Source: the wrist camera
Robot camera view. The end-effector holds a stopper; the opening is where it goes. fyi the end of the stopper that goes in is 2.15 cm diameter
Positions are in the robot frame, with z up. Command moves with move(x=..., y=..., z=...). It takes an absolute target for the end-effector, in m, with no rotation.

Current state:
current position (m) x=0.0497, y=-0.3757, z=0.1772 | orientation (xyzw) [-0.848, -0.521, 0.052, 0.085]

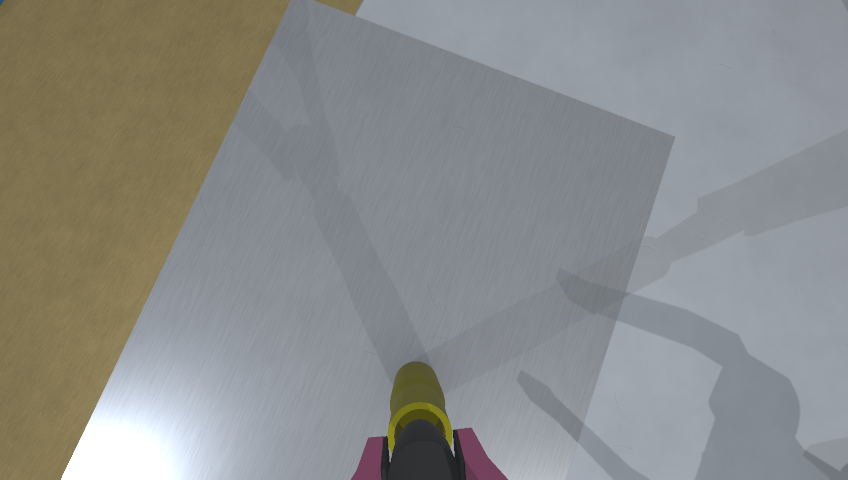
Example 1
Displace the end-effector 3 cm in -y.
move(x=0.0497, y=-0.4057, z=0.1772)
